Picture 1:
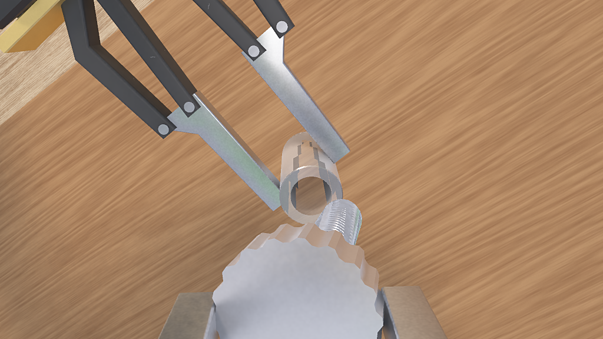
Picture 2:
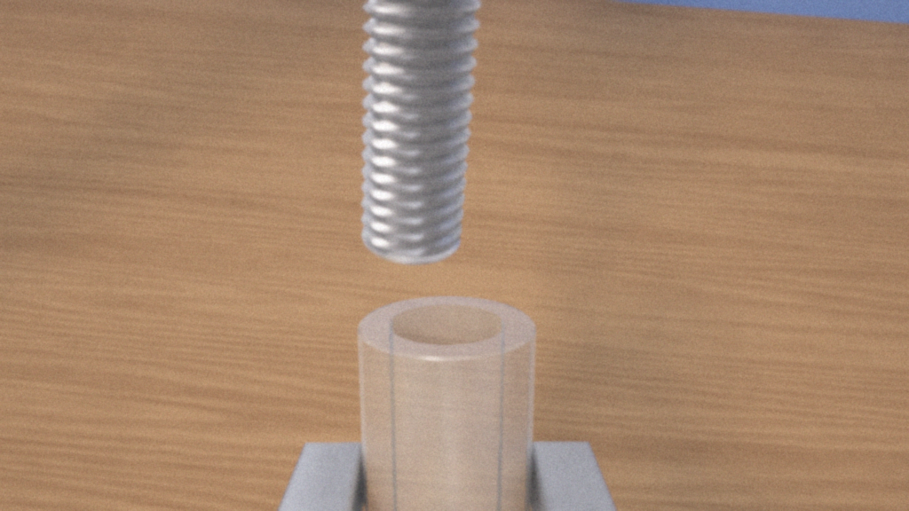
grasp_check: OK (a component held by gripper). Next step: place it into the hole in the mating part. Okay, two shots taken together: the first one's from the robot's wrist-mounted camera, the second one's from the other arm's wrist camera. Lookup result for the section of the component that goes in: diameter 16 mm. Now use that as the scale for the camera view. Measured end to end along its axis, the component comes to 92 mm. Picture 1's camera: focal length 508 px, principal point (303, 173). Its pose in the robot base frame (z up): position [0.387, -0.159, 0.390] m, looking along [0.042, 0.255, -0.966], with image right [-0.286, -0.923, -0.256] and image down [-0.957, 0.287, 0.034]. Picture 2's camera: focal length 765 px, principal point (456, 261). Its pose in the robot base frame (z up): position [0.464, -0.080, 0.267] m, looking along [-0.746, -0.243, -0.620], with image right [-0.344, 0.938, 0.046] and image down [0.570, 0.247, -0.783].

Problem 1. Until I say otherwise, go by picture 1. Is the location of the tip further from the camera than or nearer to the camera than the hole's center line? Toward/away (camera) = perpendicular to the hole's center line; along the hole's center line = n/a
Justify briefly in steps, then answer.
Picture 1: tip at (342, 217), hole at (311, 196)
Picture 2: tip at (411, 242), hole at (446, 323)
Let g be the gap along the axis, d the offset away from picture 1's camera, and s the offset to the right in picture 1
s ≈ 10.7 mm
In picture 1 it looks 9.7 mm out along the axis: 0.36 g + 0.93 d - 0.07 s = 9.7
In picture 2 it looks 12.9 mm out along the axis: 0.94 g + 0.3 d + 0.17 s = 12.9
Solving: g = 9.4 mm, d = 7.6 mm
Final answer: Further

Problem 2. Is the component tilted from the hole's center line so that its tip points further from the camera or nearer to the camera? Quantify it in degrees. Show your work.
Tip at (342, 217)
50 mm back along its center line: (323, 259)
If it were straight, that would be at (357, 283)
The difference has a component of 26.9 px nearer to the camera
At about 2.96 px/mm, that's 26.9 / 2.96 = 9.1 mm
Its tail end leans asin(9.1 / 50) = 10° that way, so its tip points further from the camera
Final answer: Further, 10 degrees

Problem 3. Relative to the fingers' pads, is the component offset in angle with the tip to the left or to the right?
Right

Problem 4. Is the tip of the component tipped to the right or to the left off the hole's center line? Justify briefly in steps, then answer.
Tip at (342, 217)
50 mm back along its center line: (323, 259)
If it were straight, that would be at (357, 283)
The difference has a component of 30.0 px to the left
At about 3.34 px/mm, that's 30.0 / 3.34 = 9.0 mm
Its tail end leans asin(9.0 / 50) = 10° that way, so its tip points to the right
Final answer: Right
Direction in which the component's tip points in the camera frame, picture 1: [0.19, -0.16, 0.97]
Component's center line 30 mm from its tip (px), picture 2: (420, 53)
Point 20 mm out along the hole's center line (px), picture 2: (446, 189)
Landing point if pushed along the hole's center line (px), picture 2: (412, 297)
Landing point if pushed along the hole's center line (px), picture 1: (340, 208)

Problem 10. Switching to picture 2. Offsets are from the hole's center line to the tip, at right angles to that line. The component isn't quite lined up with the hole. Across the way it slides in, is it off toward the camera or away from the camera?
away

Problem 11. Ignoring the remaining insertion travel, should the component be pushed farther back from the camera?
No.
